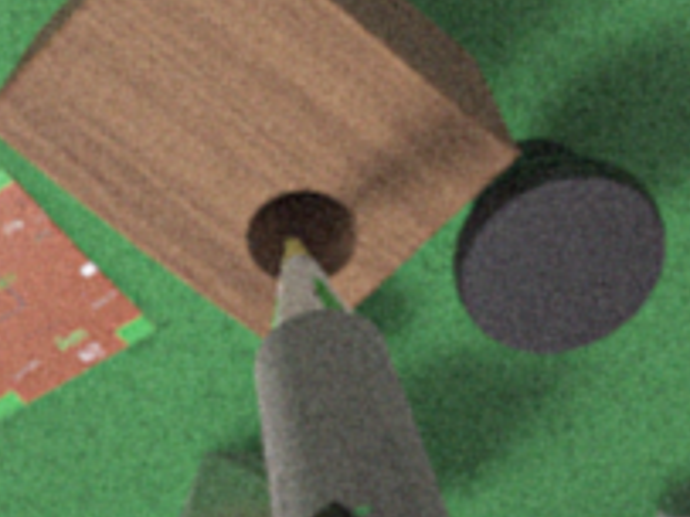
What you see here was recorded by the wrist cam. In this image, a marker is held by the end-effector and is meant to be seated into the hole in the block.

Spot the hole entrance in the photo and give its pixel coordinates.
x=302, y=238
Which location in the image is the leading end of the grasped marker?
x=292, y=243
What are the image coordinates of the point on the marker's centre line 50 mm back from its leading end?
x=330, y=399
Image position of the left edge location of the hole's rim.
x=245, y=239
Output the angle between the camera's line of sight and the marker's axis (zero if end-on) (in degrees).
26°
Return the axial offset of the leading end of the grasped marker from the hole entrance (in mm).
2.9 mm
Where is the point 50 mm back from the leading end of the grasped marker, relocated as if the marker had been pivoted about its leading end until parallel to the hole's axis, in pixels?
x=294, y=426
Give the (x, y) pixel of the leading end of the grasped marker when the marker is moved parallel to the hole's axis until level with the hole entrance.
x=292, y=235
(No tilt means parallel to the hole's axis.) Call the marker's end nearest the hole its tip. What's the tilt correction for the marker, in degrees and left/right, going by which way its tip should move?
5° right
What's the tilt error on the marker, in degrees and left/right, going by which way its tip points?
5° left
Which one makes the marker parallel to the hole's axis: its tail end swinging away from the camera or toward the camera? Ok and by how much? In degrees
Away, 5°
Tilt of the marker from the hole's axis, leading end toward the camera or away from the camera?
Away
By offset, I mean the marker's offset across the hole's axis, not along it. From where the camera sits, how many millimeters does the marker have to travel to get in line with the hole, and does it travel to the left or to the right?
1.6 mm, to the right
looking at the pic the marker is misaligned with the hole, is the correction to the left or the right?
to the right
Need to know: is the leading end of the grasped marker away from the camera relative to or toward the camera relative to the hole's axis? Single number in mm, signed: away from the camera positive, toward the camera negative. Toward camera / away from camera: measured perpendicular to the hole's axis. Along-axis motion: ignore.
-0.6
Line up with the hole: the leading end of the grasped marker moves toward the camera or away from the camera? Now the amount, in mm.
Away, 0.6 mm
